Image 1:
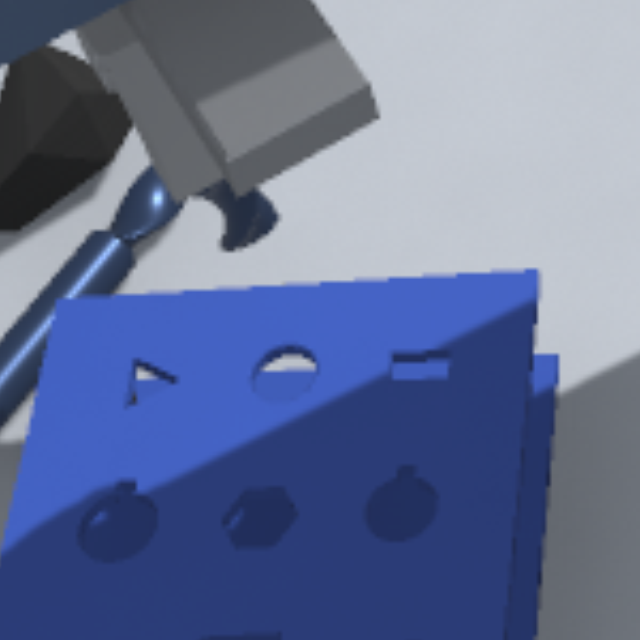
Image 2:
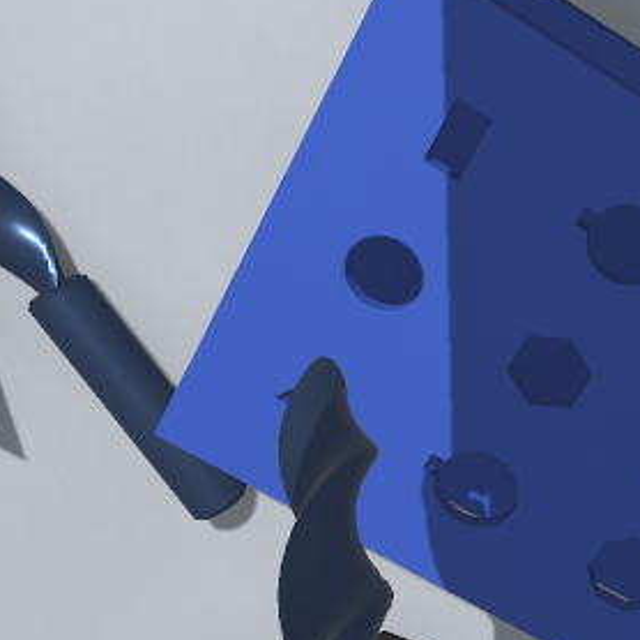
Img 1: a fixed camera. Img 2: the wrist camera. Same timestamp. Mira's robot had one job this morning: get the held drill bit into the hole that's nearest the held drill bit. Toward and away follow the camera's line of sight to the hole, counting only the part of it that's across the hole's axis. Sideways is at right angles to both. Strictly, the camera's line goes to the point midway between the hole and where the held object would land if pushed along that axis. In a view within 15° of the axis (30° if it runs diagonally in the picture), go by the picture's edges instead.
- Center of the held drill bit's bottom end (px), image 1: [249, 230]
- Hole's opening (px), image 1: [282, 373]
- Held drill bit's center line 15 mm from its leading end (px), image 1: [227, 191]
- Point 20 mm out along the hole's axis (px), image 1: [253, 280]
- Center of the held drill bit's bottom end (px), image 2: [326, 396]
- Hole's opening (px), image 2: [383, 275]
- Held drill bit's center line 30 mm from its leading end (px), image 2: [336, 603]
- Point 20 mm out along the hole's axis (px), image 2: [326, 339]
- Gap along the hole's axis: 35.0 mm
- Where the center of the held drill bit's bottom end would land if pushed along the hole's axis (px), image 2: [425, 271]
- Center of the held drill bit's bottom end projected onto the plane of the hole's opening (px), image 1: [301, 397]

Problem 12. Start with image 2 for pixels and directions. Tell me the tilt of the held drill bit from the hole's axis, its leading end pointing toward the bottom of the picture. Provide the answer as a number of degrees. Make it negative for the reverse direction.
-7

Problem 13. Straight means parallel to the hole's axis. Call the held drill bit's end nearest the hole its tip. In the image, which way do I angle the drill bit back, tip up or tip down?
Tip down

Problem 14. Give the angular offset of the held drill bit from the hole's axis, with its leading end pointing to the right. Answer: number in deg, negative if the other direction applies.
-18

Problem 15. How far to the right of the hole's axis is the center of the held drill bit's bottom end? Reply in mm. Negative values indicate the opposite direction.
4.7

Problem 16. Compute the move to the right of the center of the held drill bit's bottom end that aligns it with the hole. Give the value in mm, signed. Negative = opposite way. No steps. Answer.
-4.7
